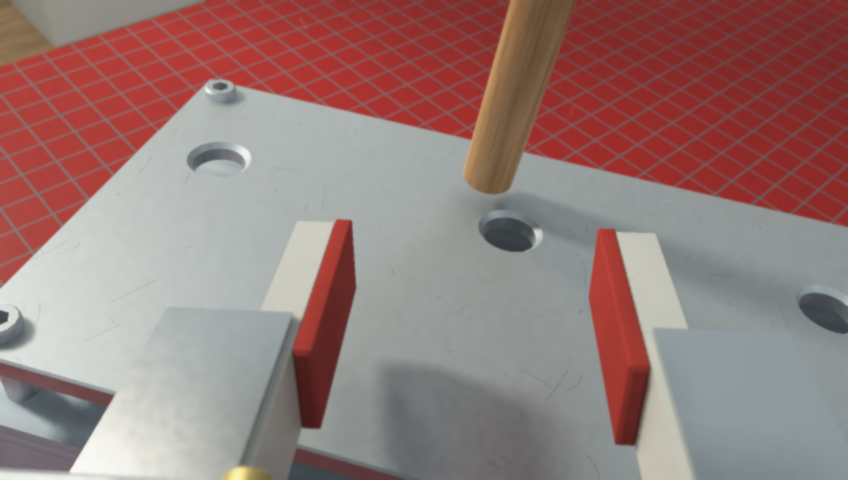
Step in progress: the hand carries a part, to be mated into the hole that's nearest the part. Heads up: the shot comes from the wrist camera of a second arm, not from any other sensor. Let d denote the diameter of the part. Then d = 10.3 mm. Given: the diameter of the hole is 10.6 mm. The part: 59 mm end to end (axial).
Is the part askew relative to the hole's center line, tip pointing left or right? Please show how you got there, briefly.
Tip at x=487, y=176
30 mm back along its center line: x=527, y=51
If it were straight, that would be at x=515, y=39
The difference has a component of 14.1 px right
At about 5.73 px/mm, that's 14.1 / 5.73 = 2.5 mm
Its tail end leans asin(2.5 / 30) = 5° that way, so its tip points left
So: Left
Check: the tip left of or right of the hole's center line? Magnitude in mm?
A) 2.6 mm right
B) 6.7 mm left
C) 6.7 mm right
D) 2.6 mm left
B
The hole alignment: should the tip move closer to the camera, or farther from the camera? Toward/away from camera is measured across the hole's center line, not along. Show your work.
Tip at x=487, y=176, hole at x=510, y=230
Gap along the axis ≈ 4.7 mm
Pushed straight in, it lands at x=484, y=194
Its miss has a component of 29.2 px farther from the camera
Scale that way ≈ 3.02 px/mm
Offset = 29.2 / 3.02 = 9.7 mm
So: Closer
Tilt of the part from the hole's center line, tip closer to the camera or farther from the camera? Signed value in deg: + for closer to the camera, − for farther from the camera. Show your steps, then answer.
If it were straight, the part would be seen about 55° from end-on
It's seen about 49° from end-on
Its tail end leans 55 - 49 = 6° closer to the camera, so its tip points farther from the camera
So: -6
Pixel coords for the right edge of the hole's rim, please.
x=537, y=236
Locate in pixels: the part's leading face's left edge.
x=463, y=169
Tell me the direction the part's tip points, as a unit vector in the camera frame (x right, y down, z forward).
[-0.17, 0.66, 0.74]
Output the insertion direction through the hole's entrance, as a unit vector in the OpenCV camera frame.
[-0.11, 0.75, 0.65]
